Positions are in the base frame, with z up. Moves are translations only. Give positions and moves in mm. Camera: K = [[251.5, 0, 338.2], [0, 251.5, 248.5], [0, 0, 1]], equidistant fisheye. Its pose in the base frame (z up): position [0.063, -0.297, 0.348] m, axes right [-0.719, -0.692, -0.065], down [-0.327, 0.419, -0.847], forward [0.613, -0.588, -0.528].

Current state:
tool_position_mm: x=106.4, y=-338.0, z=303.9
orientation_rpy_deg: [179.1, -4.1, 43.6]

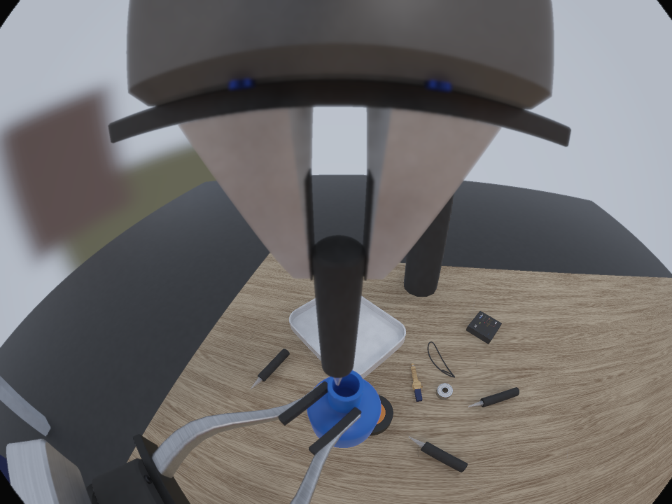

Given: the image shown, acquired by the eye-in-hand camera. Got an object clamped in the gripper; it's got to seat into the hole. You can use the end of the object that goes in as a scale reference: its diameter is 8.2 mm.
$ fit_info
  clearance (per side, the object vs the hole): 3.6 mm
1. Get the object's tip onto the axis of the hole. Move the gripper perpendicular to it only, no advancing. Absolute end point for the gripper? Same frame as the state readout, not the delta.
x=104.7, y=-343.0, z=303.7
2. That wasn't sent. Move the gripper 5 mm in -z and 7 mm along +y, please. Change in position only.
x=0.0, y=7.0, z=-5.0
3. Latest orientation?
[179.1, -4.1, 43.6]
